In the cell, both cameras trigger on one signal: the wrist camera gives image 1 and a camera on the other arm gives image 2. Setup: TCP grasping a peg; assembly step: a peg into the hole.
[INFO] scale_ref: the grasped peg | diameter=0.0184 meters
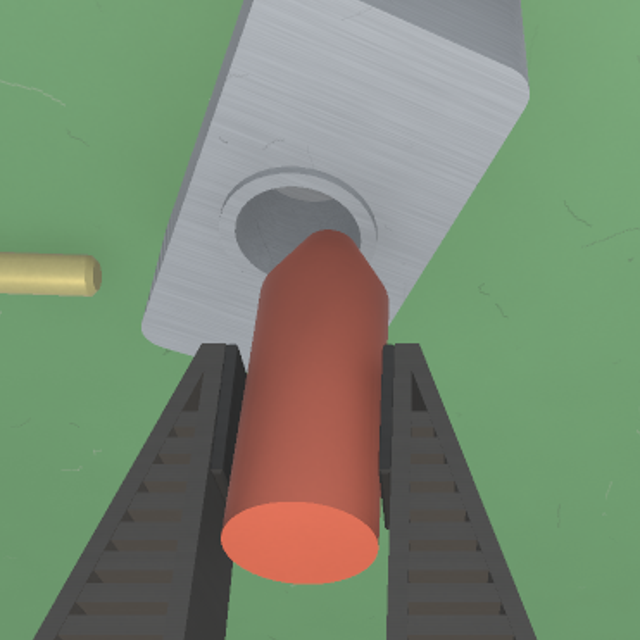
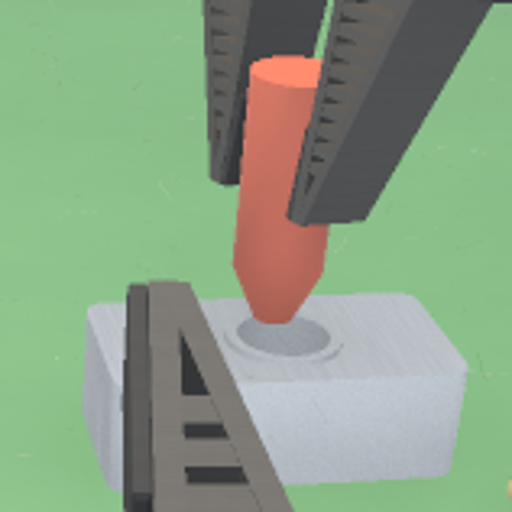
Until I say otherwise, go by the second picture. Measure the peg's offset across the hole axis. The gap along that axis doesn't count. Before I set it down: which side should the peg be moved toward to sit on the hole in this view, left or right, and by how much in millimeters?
Right, 2.7 millimeters
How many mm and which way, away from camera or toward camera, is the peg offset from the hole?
4.1 mm away from the camera.
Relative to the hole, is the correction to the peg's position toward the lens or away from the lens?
Toward the lens
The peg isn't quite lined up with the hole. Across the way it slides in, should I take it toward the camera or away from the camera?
toward
